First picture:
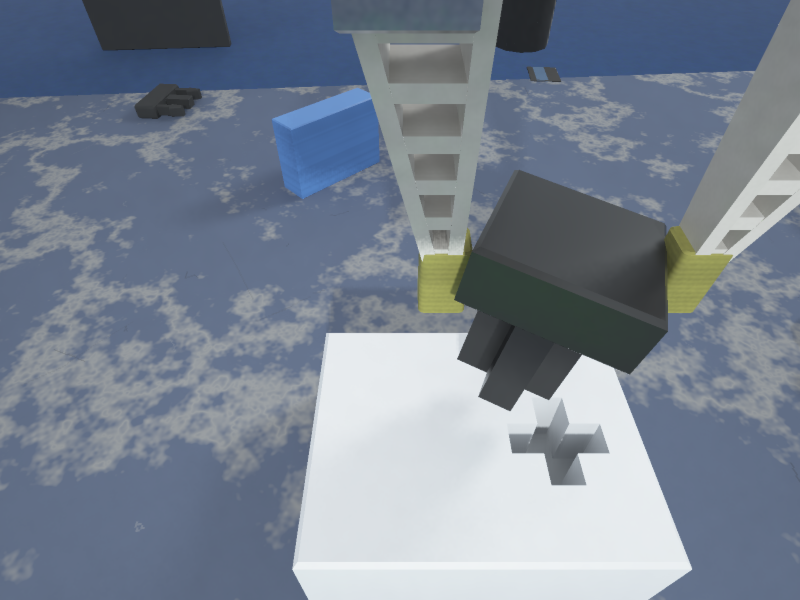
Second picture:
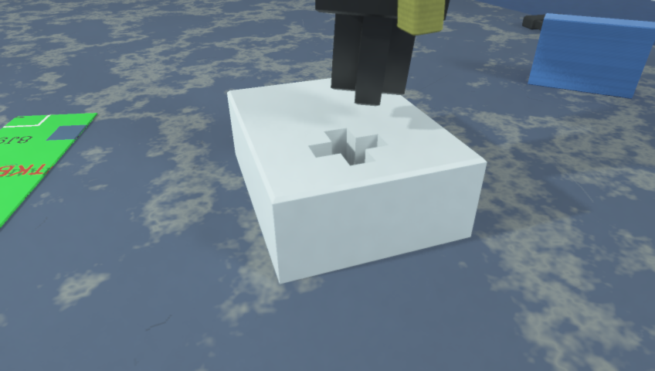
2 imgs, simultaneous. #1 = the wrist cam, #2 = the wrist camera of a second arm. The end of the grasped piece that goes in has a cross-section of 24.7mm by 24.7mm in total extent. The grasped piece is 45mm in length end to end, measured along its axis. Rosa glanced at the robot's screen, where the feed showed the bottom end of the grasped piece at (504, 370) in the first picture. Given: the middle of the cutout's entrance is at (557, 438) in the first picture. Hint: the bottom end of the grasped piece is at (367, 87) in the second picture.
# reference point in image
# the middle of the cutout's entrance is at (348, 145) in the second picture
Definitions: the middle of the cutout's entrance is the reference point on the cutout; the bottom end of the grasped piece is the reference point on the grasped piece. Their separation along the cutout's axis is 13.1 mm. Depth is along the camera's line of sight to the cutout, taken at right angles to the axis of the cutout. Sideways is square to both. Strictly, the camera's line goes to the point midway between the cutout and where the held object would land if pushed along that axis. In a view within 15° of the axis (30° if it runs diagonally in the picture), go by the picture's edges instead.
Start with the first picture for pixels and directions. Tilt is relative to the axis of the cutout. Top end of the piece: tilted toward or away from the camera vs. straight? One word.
away

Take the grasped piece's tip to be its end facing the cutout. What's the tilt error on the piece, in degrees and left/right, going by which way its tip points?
9° left

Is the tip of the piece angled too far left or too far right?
Too far left

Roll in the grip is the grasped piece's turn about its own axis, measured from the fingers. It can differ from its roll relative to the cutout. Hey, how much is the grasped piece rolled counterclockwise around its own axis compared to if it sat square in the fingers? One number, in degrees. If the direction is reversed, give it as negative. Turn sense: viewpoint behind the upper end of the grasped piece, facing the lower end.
-23

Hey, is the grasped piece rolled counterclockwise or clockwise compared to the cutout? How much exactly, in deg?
Clockwise, 23 degrees

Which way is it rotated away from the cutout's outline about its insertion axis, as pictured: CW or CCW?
CW

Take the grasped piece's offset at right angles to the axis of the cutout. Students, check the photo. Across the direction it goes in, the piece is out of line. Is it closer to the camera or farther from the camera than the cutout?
Farther

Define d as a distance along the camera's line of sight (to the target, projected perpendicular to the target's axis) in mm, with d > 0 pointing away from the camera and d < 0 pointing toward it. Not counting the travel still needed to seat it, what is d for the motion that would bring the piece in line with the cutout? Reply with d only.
-4.5
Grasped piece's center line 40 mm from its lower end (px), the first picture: (570, 253)
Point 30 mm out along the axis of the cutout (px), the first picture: (589, 369)
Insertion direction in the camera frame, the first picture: [0.00, 0.70, 0.71]
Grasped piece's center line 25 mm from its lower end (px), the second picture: (376, 15)
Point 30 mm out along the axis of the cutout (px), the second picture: (350, 53)
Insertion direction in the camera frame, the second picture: [0.01, 0.84, 0.54]
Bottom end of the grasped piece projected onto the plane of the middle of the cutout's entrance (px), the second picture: (365, 123)
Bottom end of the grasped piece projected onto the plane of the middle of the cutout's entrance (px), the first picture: (497, 398)
